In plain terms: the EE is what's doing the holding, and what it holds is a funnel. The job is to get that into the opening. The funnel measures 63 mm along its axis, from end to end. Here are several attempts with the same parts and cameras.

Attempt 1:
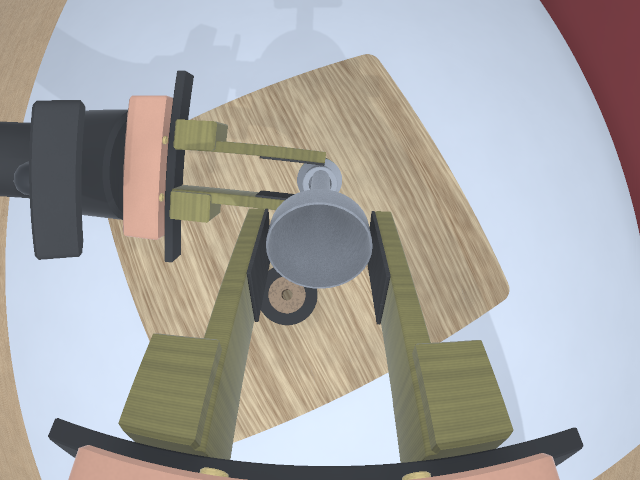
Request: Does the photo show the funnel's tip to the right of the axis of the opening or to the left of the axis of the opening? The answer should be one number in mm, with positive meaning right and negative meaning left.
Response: 0.1

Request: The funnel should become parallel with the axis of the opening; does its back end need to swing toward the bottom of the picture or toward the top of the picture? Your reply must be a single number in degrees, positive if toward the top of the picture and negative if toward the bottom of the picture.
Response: 19.5

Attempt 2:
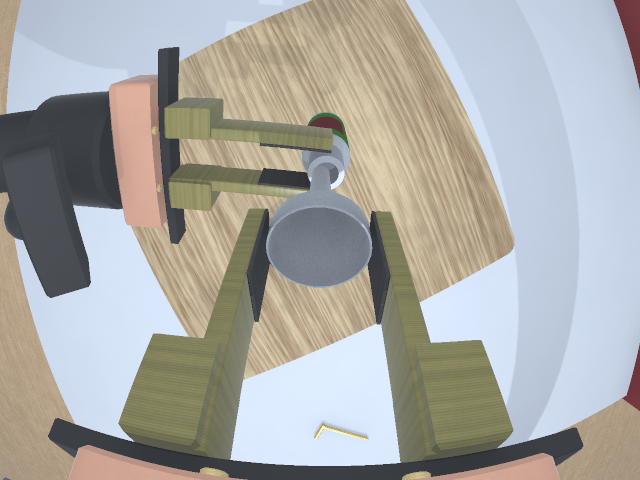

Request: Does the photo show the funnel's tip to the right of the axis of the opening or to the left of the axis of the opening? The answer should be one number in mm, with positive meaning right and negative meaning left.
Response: -2.9

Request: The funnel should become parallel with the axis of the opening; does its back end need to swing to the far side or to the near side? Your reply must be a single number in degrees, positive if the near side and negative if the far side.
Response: 3.9

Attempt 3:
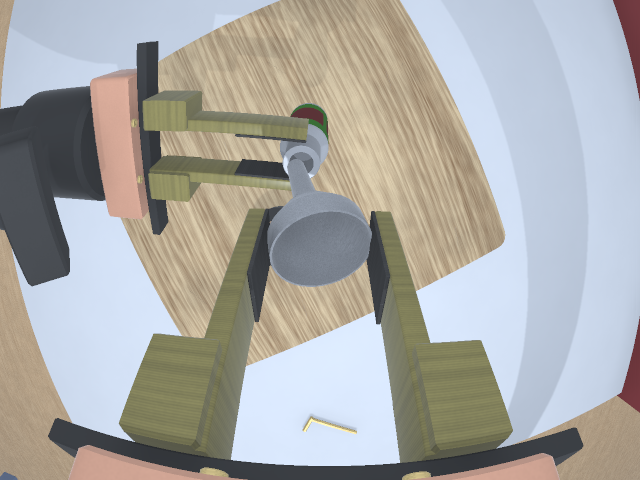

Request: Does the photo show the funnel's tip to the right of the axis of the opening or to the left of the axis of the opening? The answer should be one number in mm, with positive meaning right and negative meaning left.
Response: -2.6

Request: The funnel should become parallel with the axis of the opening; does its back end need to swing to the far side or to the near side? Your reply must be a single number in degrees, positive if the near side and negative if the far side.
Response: 5.3

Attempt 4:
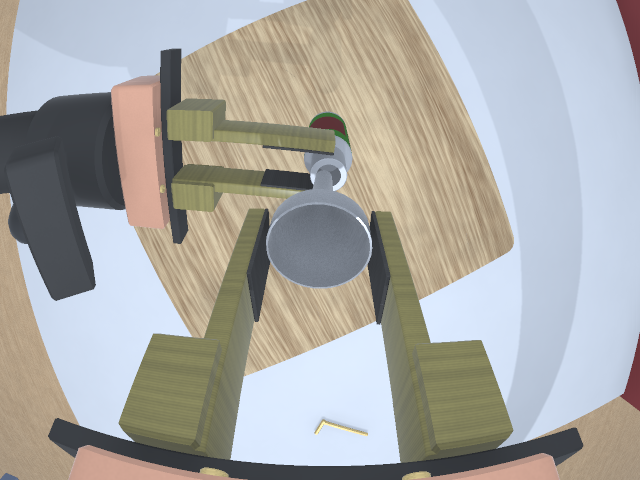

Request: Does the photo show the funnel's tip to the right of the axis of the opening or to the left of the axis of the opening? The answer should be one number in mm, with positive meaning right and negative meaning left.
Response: -2.6

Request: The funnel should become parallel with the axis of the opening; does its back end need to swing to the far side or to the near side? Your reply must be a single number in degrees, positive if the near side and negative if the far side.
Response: -0.1

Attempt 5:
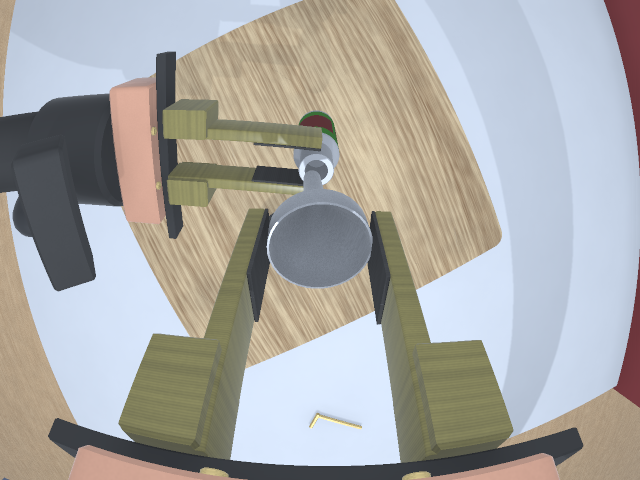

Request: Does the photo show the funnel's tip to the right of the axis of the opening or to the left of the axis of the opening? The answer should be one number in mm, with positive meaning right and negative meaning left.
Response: -2.3

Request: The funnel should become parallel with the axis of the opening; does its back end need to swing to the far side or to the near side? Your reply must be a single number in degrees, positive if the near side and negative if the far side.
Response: -0.2

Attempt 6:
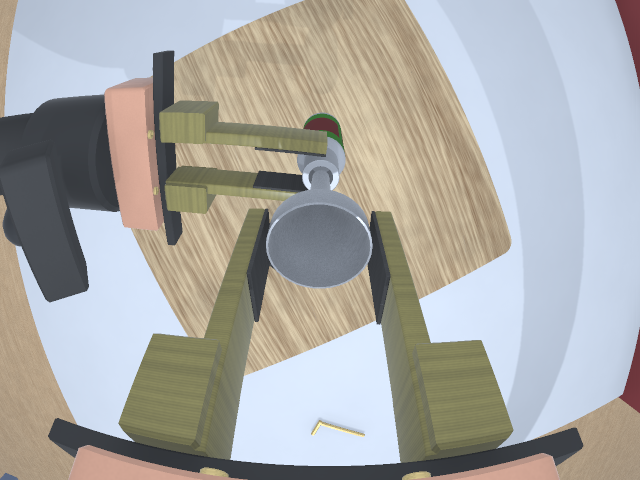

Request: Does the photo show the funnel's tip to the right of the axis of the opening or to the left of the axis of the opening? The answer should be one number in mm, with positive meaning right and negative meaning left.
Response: 0.0

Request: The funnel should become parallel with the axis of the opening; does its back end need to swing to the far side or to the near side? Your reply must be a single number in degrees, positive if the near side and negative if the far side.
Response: 0.0
